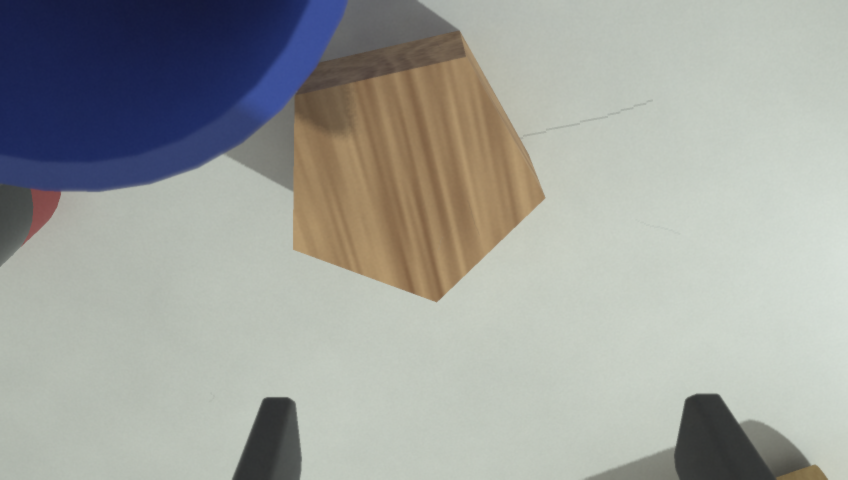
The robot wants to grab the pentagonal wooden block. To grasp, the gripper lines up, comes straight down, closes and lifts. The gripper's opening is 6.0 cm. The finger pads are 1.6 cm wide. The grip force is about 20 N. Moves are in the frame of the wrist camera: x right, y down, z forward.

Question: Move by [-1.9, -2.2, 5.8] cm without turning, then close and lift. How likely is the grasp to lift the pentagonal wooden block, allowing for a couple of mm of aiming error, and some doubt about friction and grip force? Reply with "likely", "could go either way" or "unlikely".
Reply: unlikely

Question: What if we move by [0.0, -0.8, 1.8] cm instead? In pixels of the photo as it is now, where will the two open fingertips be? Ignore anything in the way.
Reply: [316, 359] and [643, 357]

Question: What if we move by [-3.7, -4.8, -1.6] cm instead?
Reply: [4, 110] and [446, 106]

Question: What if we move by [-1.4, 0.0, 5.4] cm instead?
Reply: [280, 370] and [538, 367]

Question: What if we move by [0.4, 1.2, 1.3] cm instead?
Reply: [337, 477] and [678, 474]
